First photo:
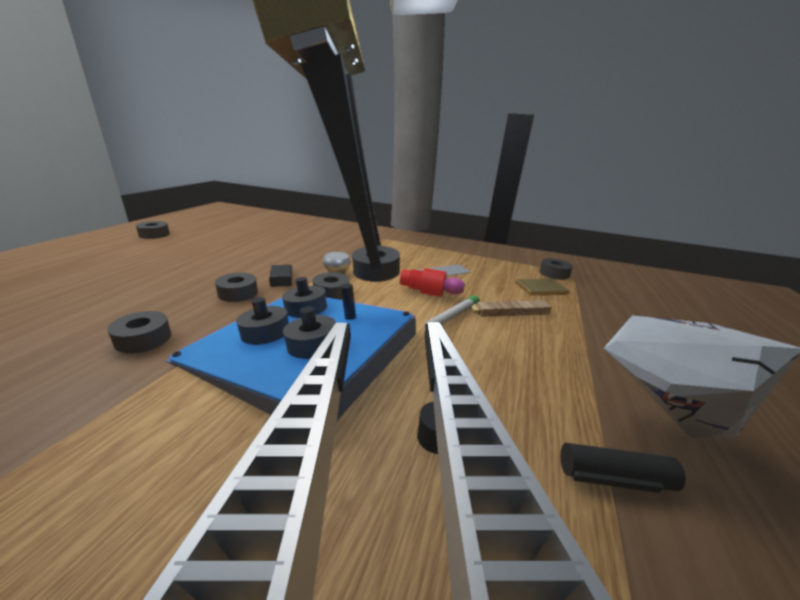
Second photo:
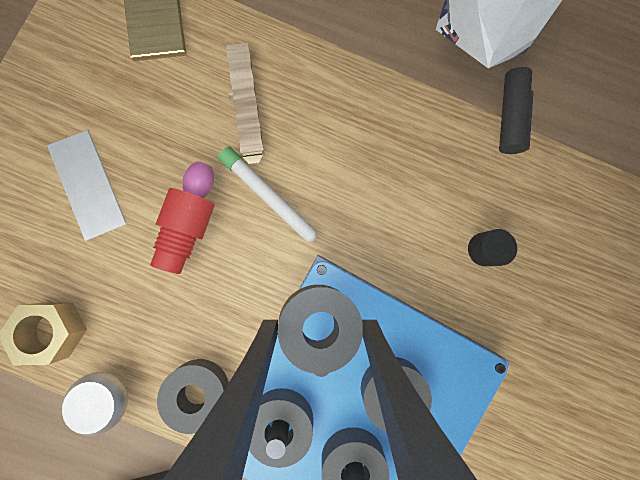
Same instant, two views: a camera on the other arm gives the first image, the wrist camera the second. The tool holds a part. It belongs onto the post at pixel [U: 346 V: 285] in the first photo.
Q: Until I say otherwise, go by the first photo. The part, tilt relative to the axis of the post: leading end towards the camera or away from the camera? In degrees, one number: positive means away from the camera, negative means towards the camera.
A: 6

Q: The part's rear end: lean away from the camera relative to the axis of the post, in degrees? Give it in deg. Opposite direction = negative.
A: -6

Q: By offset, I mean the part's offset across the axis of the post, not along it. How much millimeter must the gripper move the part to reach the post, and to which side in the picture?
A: 24 mm to the left

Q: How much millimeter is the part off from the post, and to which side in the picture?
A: 24 mm to the right
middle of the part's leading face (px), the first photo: [376, 271]
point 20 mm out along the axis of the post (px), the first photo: [343, 261]
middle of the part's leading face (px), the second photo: [317, 323]
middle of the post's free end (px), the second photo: [321, 367]
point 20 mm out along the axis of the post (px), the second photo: [321, 384]
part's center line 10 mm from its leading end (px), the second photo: [319, 328]
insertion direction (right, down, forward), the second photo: [0.00, -0.01, 1.00]
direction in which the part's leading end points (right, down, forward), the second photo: [-0.10, 0.04, 0.99]
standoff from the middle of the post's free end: 10 mm
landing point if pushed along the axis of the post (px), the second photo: [317, 318]
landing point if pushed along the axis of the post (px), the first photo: [377, 283]
